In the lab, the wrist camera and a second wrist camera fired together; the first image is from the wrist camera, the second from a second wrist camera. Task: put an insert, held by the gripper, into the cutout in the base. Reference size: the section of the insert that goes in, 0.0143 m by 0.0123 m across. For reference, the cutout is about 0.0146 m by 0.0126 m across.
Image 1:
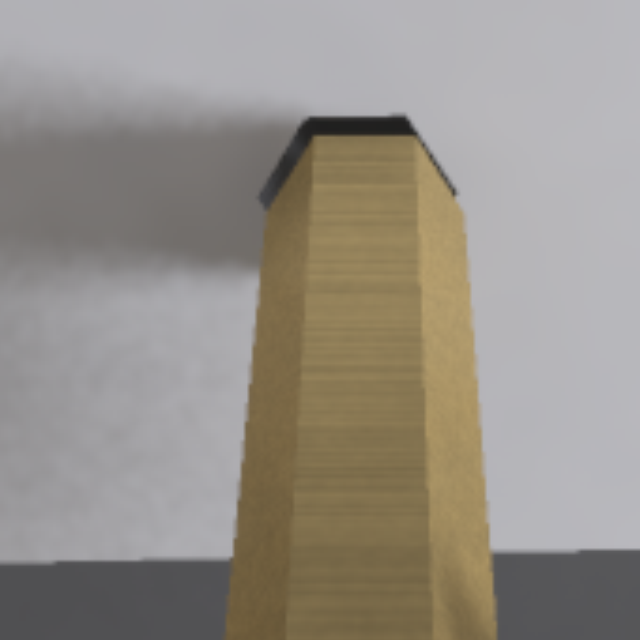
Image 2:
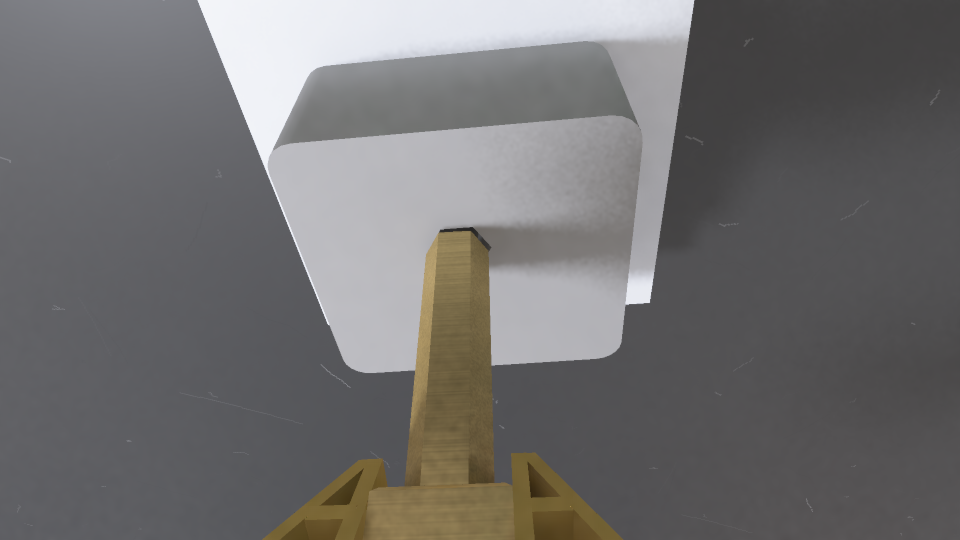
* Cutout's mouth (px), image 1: [357, 195]
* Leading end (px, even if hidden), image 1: [365, 209]
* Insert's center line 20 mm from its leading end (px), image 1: [363, 362]
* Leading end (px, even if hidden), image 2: [457, 251]
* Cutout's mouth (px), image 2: [459, 249]
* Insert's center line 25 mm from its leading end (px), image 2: [454, 334]
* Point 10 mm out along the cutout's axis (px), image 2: [459, 279]
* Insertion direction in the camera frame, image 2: [-0.01, -0.68, 0.73]
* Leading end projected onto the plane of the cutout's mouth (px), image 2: [457, 248]
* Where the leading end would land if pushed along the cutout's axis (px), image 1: [365, 202]

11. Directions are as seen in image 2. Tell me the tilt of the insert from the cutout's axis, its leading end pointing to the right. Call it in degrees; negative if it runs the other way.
0

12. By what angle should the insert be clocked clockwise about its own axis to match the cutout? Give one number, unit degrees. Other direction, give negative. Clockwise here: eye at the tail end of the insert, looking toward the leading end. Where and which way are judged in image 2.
-1

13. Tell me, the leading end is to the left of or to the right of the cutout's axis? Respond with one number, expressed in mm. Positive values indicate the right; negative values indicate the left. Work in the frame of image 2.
-1

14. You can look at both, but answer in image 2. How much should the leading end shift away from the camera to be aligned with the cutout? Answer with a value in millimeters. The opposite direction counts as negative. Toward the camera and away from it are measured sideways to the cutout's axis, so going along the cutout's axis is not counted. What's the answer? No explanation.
0
